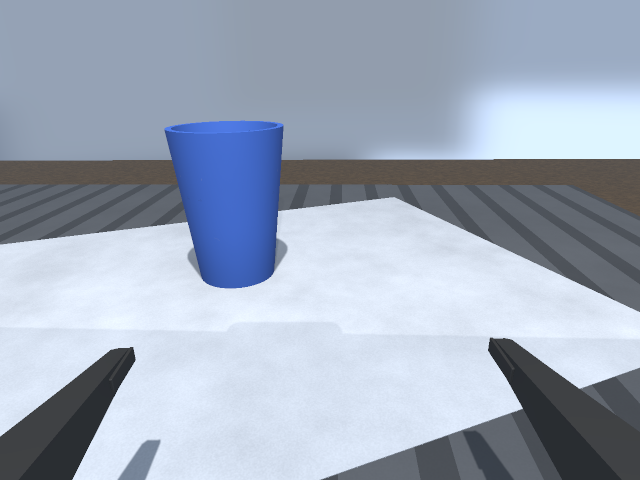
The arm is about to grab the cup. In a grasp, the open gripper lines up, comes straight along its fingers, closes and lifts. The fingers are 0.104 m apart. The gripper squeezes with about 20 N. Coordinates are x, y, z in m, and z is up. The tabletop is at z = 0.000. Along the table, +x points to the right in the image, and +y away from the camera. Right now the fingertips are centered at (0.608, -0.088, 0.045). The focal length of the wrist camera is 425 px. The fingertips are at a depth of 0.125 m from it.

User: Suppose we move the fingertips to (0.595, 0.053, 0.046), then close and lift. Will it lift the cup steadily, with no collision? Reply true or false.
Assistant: false

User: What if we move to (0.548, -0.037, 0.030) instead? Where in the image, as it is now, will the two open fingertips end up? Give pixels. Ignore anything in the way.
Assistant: (46, 311) and (296, 305)

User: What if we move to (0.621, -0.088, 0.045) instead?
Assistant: (177, 352) and (531, 343)

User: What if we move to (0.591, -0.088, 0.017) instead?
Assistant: (95, 428) and (423, 418)
